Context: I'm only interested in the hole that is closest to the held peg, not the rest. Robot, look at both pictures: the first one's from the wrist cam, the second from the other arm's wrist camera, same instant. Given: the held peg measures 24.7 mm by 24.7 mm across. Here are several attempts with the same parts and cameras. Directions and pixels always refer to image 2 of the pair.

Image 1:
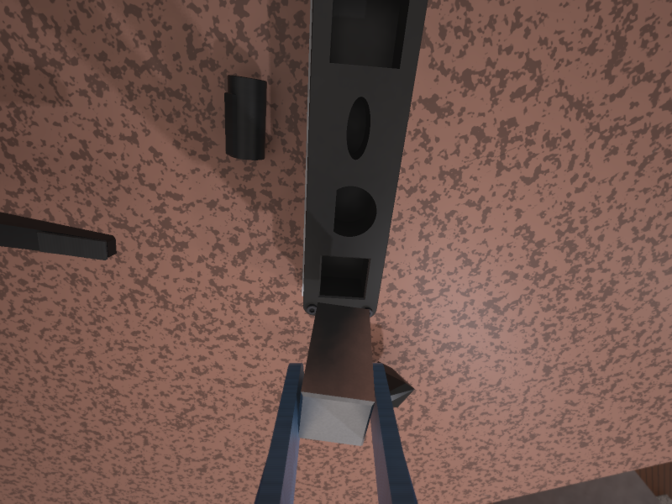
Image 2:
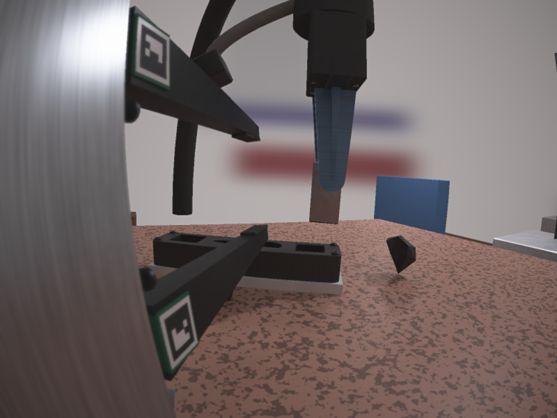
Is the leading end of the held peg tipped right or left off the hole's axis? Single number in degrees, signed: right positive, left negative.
-1

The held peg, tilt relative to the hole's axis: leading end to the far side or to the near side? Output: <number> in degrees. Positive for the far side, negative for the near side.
3
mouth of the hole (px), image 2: (309, 247)
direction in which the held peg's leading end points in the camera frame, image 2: [-0.06, 0.98, 0.17]

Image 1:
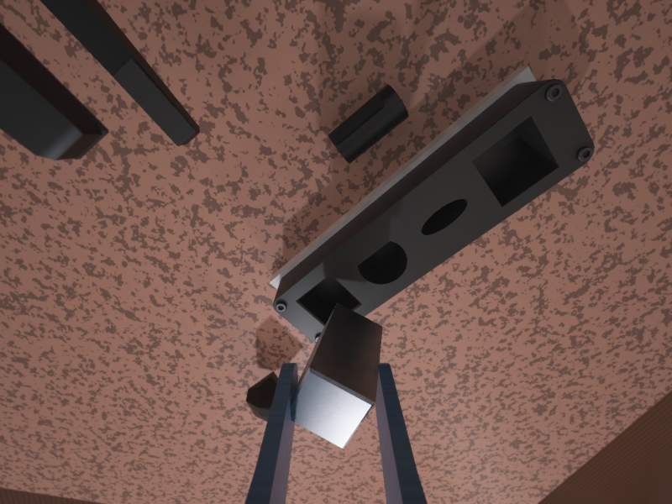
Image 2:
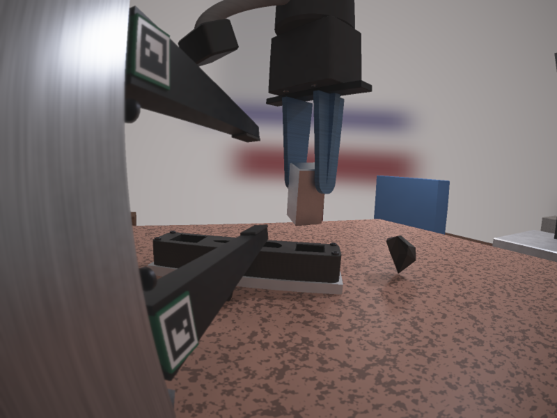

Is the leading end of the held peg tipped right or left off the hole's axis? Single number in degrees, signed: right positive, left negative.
-2

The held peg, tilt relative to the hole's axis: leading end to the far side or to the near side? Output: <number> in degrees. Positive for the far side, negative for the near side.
15
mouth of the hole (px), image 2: (309, 247)
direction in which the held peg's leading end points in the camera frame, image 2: [-0.06, 0.93, 0.35]

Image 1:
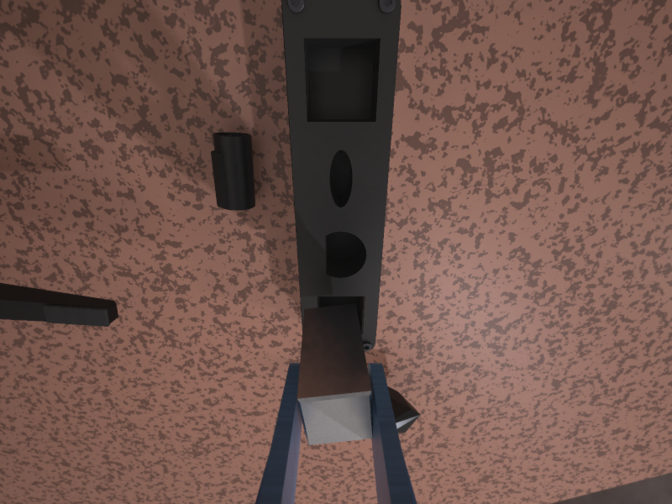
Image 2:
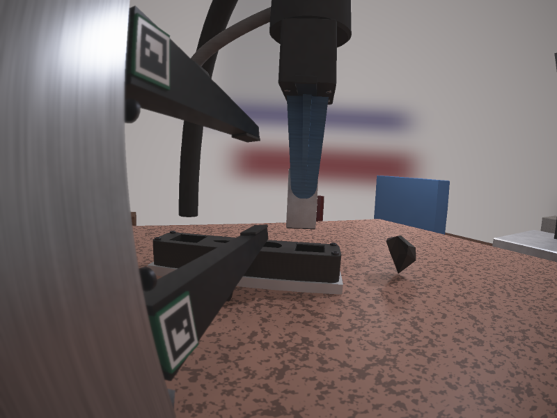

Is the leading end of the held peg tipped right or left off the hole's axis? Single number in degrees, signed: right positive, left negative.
0

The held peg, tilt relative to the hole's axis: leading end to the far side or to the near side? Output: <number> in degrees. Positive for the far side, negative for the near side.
-3
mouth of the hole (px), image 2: (309, 247)
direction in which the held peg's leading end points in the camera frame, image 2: [-0.05, 1.00, 0.06]

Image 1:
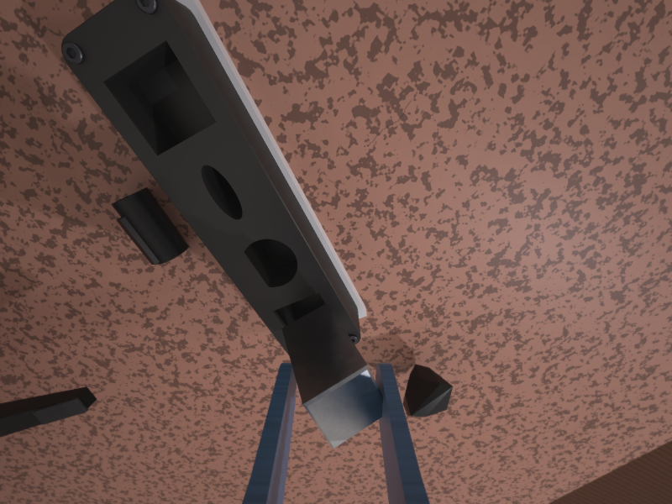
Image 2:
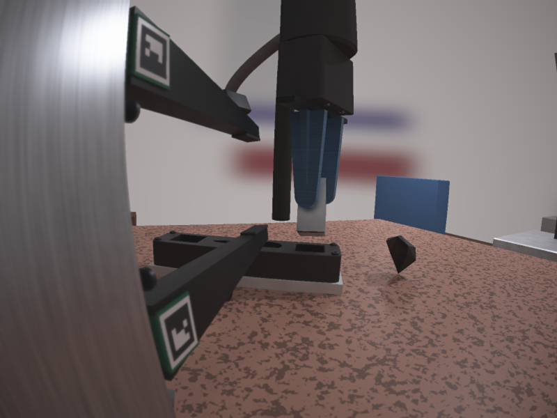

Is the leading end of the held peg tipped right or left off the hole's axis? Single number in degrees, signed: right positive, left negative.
1

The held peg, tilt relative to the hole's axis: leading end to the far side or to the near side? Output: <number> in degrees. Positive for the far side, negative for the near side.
-20
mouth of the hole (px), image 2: (309, 247)
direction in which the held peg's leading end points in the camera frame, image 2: [-0.05, 0.97, -0.24]

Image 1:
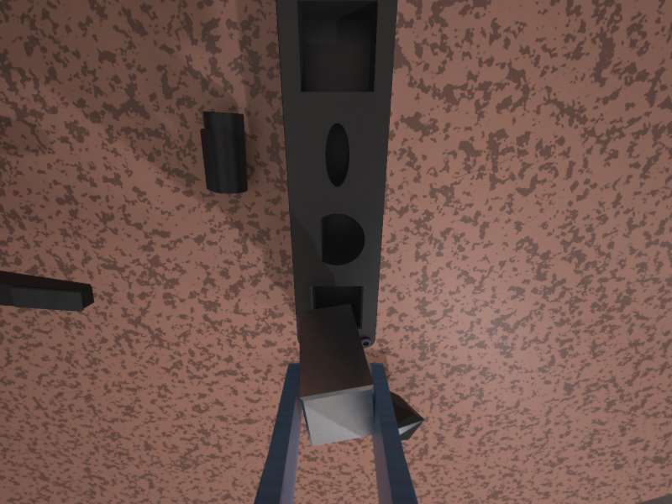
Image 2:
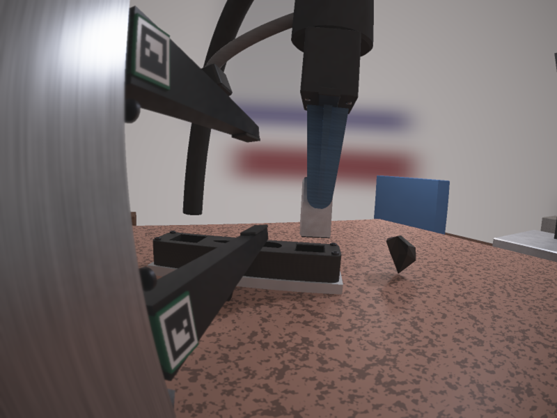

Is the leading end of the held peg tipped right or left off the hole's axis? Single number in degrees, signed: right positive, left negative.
0

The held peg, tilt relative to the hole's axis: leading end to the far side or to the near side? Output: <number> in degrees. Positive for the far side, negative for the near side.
-7
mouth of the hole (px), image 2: (309, 247)
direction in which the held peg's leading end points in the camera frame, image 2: [-0.06, 1.00, -0.01]

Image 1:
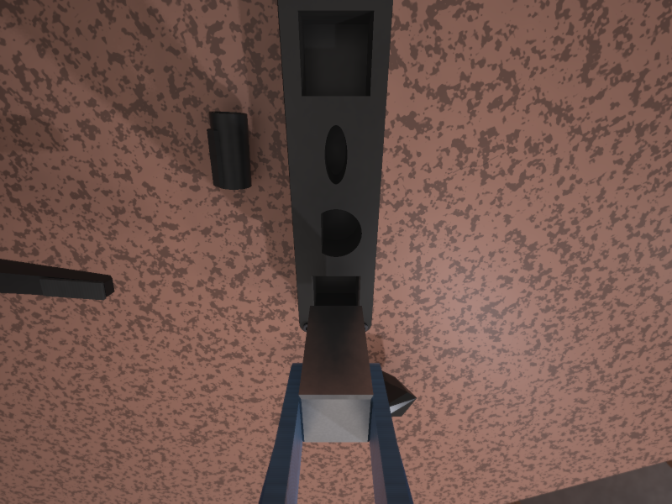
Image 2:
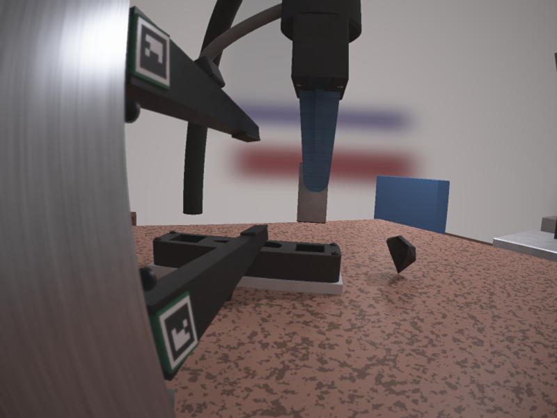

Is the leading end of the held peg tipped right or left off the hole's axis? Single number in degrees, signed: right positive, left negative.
0

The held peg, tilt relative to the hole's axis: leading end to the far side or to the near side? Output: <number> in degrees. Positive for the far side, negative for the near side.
0
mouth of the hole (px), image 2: (309, 247)
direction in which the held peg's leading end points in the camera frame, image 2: [-0.04, 0.99, 0.11]
